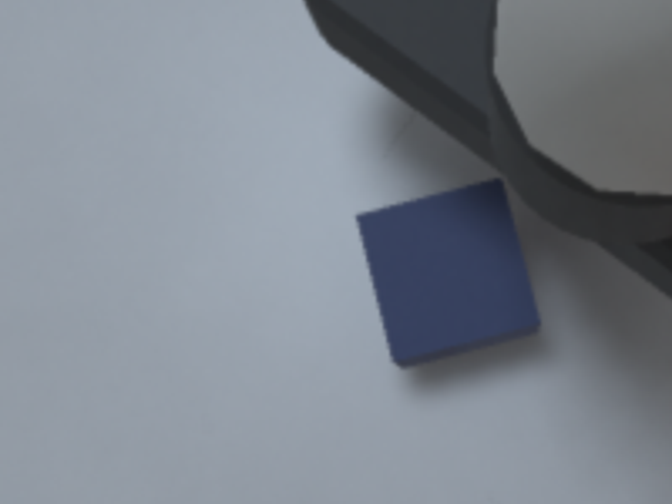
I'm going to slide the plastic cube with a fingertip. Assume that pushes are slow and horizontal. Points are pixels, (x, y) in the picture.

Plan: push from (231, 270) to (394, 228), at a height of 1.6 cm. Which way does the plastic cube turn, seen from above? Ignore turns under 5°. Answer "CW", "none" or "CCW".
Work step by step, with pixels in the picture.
In the picture, it goes mostly right.
The center of mass is at (450, 276).
The push's line passes above the center of mass.
Pushing right, above the center of mass, turns it clockwise.
Answer: CW
